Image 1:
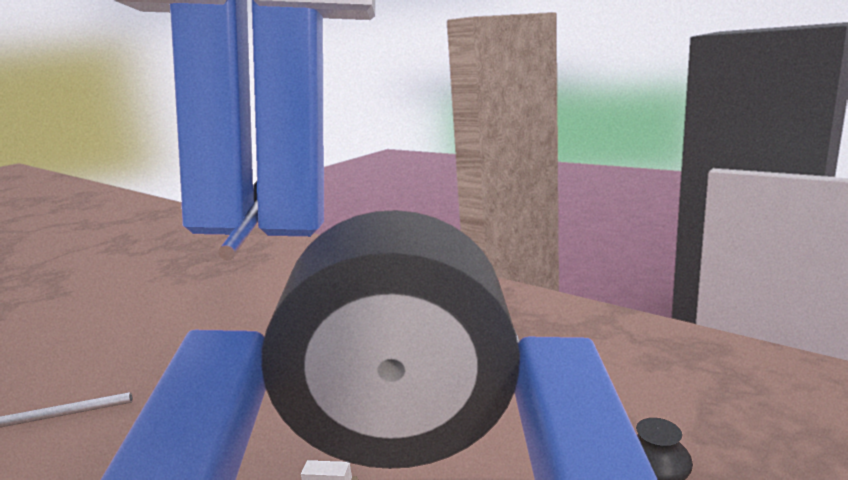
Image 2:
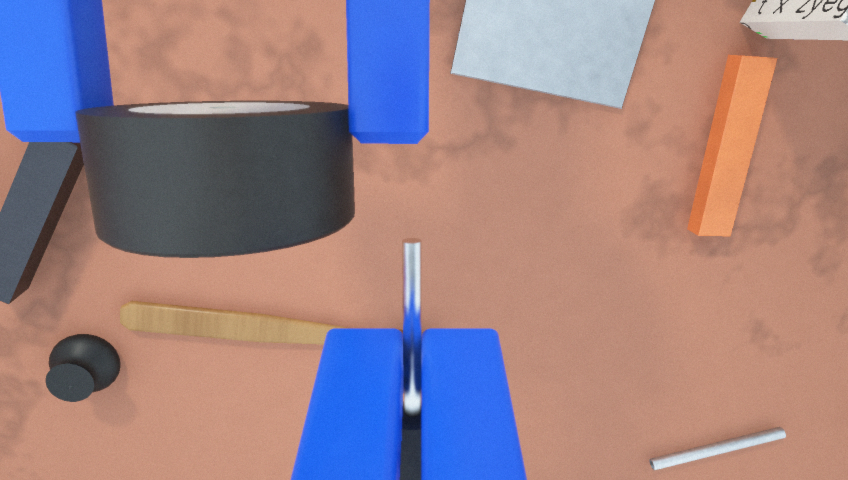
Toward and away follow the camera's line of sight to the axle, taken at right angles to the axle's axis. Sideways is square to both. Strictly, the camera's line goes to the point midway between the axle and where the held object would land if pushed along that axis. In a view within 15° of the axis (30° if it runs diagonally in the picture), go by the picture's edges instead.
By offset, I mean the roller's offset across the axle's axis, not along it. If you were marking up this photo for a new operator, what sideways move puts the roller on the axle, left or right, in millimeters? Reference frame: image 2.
Right, 28.5 mm

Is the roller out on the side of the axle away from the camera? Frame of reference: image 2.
Yes

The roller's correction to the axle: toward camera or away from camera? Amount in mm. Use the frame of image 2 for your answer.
Toward camera, 17.1 mm.
